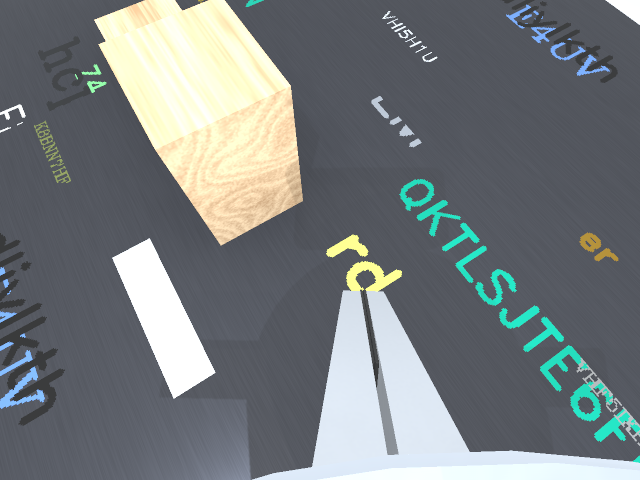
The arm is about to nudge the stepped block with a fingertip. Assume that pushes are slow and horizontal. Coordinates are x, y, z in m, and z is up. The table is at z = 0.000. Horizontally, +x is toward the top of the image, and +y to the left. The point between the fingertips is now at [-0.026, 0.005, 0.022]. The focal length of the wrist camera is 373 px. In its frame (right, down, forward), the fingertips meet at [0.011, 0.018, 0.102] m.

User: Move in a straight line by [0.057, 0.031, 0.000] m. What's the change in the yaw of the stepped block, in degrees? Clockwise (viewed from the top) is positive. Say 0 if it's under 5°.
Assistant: -7

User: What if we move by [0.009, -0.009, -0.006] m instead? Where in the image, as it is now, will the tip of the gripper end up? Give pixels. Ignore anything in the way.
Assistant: [389, 280]

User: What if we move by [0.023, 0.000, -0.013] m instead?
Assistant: [355, 243]

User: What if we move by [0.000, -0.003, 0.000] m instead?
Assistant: [371, 305]

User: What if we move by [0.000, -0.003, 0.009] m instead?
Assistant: [376, 297]
